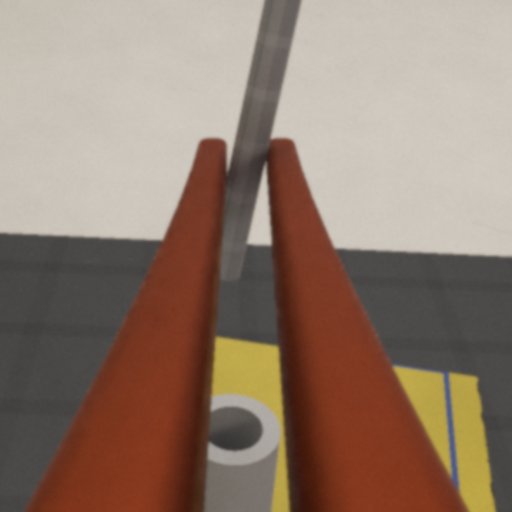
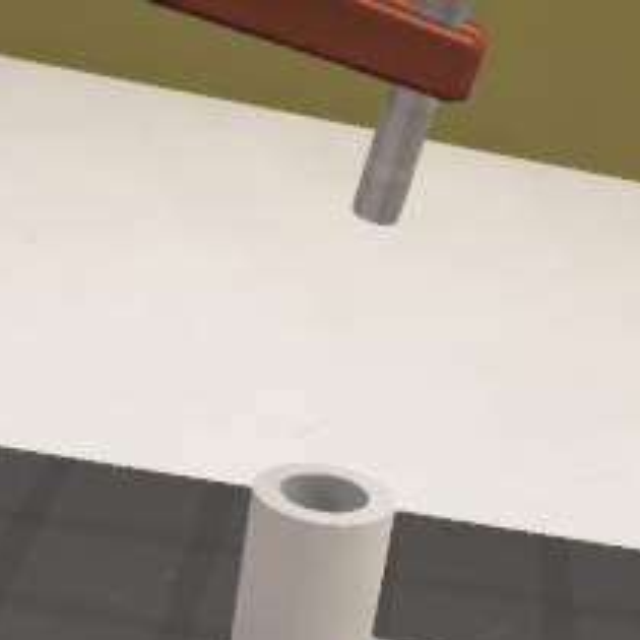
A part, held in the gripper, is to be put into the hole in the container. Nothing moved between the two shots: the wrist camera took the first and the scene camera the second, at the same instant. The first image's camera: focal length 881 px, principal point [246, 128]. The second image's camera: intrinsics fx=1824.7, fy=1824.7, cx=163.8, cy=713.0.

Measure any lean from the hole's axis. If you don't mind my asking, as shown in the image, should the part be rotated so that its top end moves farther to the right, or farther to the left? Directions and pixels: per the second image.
Its top end should move 7.9° farther to the left.
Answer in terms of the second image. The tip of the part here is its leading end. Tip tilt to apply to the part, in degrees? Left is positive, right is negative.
-7.9°
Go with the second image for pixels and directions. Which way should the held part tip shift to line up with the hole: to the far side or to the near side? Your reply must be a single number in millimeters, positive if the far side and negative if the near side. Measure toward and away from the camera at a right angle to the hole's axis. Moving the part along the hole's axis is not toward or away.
-3.9
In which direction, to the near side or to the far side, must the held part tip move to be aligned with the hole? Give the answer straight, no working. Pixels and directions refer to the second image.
near side
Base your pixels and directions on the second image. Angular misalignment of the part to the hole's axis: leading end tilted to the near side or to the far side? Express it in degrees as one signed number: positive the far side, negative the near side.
8.0
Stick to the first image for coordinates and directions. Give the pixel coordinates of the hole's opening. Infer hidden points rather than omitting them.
[232, 427]
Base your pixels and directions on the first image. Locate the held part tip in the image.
[223, 272]
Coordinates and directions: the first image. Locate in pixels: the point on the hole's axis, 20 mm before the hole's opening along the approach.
[240, 344]
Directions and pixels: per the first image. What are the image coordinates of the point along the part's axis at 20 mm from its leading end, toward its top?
[246, 166]
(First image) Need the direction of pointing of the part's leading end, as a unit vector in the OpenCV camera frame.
[-0.20, 0.94, 0.28]
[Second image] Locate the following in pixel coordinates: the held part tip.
[375, 213]
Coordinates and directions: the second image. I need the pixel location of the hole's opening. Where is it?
[324, 492]
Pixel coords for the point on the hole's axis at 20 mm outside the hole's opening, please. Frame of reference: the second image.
[348, 343]
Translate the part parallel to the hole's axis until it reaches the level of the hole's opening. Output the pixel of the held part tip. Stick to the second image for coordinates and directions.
[331, 481]
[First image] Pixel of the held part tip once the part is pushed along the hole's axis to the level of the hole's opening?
[212, 425]
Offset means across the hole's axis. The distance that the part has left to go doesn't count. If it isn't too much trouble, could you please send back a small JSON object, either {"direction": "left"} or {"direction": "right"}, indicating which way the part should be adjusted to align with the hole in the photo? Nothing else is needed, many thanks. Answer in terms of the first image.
{"direction": "right"}
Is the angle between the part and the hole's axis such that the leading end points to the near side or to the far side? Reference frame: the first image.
near side
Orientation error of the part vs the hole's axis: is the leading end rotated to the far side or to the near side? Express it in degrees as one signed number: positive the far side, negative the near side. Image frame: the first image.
-8.6
